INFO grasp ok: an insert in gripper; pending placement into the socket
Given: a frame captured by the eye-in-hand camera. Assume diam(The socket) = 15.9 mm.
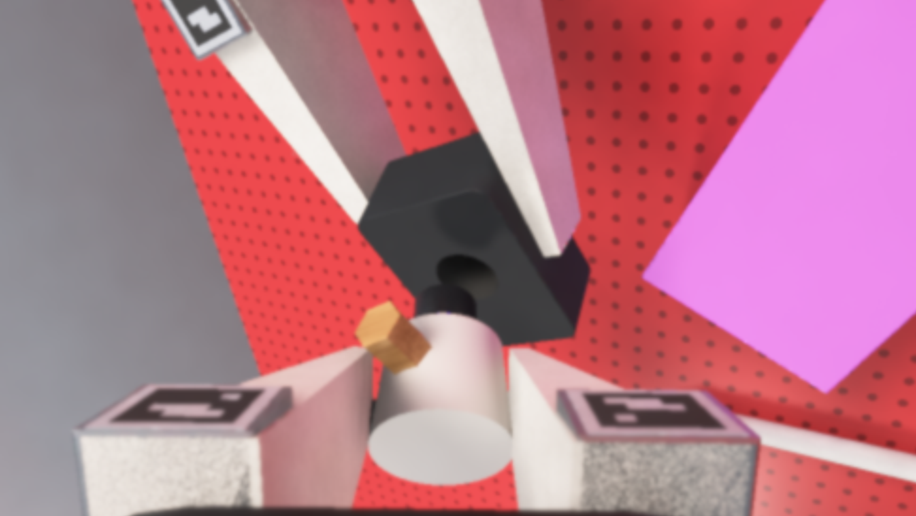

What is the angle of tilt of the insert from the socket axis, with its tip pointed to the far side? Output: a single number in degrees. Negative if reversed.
7
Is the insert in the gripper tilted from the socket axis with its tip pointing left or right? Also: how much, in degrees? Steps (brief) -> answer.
Tip at [445, 304]
30 mm back along its center line: [442, 413]
If it were straight, that would be at [404, 413]
The difference has a component of 35.5 px right
At about 4.83 px/mm, that's 35.5 / 4.83 = 7.3 mm
Its tail end leans asin(7.3 / 30) = 14° that way, so its tip points left
Final answer: left, 14°
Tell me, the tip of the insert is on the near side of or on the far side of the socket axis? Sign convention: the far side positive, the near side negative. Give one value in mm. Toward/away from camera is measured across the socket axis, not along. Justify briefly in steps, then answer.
Tip at [445, 304], socket at [467, 277]
Gap along the axis ≈ 13.1 mm
Pushed straight in, it lands at [461, 263]
Its miss has a component of 10.7 px to the near side
Scale that way ≈ 2.64 px/mm
Offset = 10.7 / 2.64 = 4.1 mm
Final answer: -4.1
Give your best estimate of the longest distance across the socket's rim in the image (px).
65 px
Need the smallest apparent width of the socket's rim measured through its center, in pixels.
41 px
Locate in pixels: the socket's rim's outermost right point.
[497, 288]
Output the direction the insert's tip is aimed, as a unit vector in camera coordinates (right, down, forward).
[0.01, -0.80, 0.60]
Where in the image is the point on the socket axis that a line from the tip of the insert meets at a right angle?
[451, 318]
